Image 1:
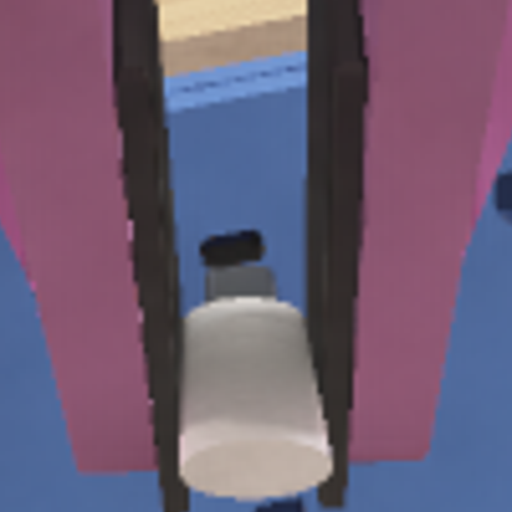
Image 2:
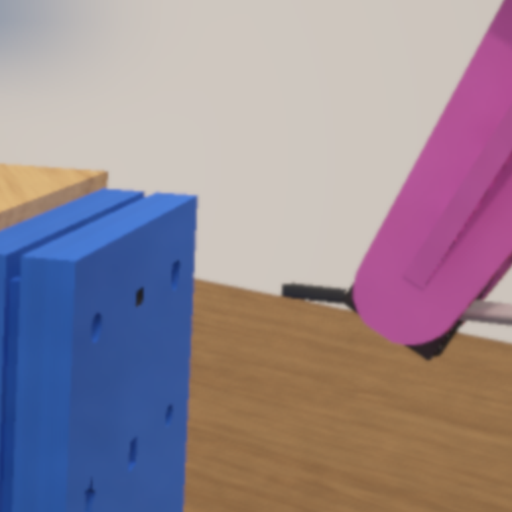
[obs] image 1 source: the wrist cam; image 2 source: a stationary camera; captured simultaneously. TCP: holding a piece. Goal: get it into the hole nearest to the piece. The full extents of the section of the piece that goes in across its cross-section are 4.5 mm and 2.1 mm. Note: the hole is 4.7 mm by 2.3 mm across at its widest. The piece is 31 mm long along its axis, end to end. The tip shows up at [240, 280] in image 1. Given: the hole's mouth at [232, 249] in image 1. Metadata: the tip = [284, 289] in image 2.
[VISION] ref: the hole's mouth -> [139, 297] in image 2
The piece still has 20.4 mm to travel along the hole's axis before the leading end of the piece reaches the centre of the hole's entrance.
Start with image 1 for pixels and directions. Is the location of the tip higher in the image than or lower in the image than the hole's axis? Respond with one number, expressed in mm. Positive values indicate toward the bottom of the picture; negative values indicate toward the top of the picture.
-2.9
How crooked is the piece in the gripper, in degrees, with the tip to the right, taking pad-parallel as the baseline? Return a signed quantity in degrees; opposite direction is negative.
0
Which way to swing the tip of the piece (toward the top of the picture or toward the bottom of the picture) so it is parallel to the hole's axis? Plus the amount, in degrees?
1 degree down
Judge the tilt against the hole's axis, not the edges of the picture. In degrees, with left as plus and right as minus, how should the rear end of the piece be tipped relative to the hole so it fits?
-4°
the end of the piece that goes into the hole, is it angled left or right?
right
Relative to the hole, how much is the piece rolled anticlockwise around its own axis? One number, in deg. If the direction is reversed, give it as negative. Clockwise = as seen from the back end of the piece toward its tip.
-8
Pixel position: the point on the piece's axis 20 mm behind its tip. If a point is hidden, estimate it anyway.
[249, 385]
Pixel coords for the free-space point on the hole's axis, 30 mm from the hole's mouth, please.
[277, 372]
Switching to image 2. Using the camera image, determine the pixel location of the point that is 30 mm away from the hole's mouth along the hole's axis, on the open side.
[354, 317]
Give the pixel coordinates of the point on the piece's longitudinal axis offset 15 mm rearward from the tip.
[395, 302]
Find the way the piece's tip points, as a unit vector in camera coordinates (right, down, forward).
[-0.91, -0.08, 0.40]
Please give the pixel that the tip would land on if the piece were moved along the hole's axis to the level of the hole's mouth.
[139, 276]
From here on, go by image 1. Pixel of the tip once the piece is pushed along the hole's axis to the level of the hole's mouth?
[214, 209]
